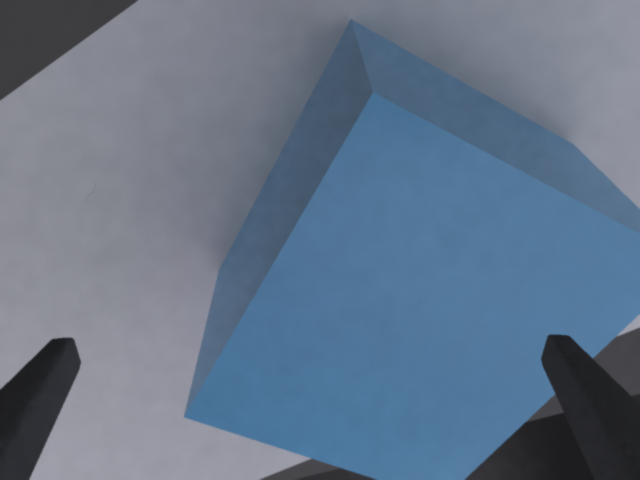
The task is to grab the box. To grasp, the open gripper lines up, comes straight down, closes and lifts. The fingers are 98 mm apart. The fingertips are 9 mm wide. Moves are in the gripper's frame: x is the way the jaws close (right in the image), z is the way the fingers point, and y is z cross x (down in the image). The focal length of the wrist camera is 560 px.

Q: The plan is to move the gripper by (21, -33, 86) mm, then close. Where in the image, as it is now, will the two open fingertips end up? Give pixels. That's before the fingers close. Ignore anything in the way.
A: (219, 76) and (535, 76)

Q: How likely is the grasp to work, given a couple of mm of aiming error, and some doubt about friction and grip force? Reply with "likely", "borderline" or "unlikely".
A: unlikely

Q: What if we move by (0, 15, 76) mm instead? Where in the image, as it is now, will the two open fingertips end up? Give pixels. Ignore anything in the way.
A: (167, 227) and (455, 226)

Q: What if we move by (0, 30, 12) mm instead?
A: (120, 406) and (502, 403)

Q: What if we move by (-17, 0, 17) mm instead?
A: (28, 300) and (445, 298)
